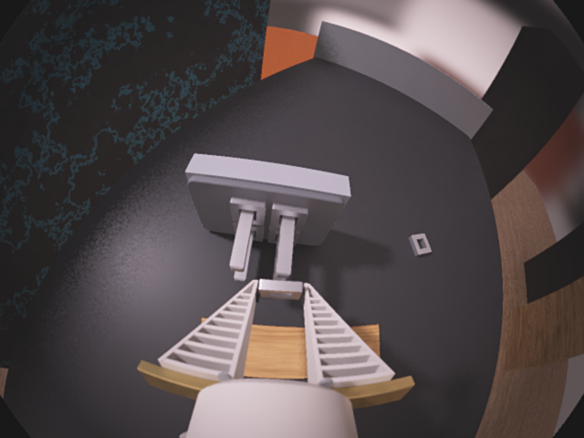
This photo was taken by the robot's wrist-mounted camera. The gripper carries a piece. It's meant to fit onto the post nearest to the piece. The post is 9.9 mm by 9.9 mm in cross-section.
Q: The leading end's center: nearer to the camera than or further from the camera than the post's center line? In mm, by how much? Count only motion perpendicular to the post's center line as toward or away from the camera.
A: Unclear from this view: probably between 7.0 mm nearer and 5.0 mm further. A closer look or another angle would help.
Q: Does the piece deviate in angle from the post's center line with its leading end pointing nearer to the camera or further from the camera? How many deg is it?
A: 0 degrees
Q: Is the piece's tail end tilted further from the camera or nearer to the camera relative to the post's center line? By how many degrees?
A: 0 degrees
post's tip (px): (282, 276)
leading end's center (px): (280, 285)
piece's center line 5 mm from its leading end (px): (280, 292)
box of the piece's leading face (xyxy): [259, 279, 303, 291]
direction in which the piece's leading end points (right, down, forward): [0.04, -0.85, 0.53]
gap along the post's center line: 7.2 mm
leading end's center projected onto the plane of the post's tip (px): (281, 276)
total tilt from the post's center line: 2 degrees
